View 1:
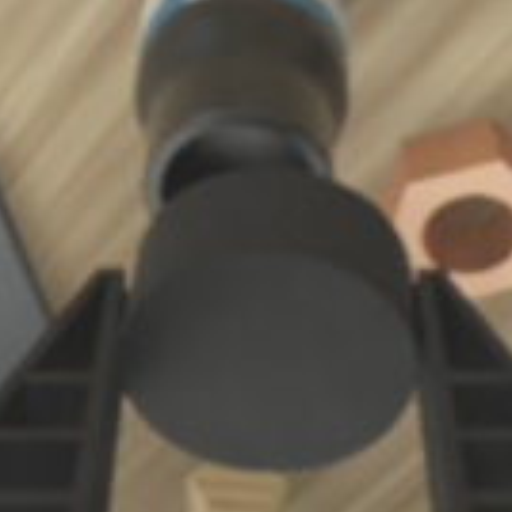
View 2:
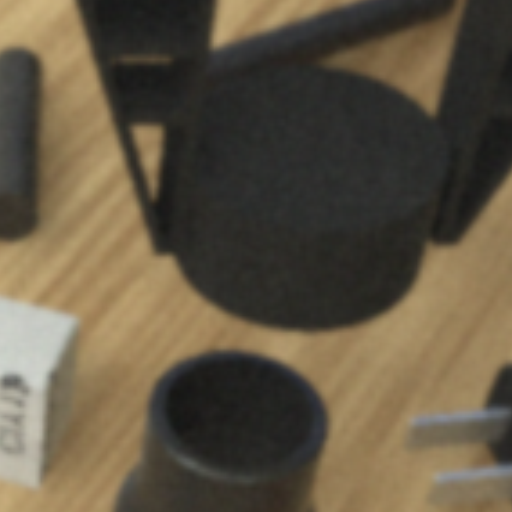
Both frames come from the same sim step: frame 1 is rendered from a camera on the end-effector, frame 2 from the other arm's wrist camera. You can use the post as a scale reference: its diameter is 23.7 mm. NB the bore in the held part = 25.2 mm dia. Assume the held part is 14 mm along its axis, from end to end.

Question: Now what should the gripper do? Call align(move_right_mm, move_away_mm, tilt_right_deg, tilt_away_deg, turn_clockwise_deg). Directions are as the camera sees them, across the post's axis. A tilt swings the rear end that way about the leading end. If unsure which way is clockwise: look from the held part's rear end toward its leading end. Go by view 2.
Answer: align(-2.4, -5.7, 2, 1, 0)
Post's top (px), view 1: [238, 193]
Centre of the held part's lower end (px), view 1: [273, 279]
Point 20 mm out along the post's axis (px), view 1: [235, 297]
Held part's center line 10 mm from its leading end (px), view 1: [269, 341]
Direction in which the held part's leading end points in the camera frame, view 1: [0.05, -0.64, 0.77]
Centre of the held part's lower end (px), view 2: [295, 247]
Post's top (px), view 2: [239, 411]
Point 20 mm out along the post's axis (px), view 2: [264, 291]
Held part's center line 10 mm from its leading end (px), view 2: [308, 177]
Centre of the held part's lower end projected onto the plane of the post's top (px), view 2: [264, 384]
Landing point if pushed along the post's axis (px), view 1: [273, 162]
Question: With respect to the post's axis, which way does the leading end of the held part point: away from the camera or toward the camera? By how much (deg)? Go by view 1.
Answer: 0°
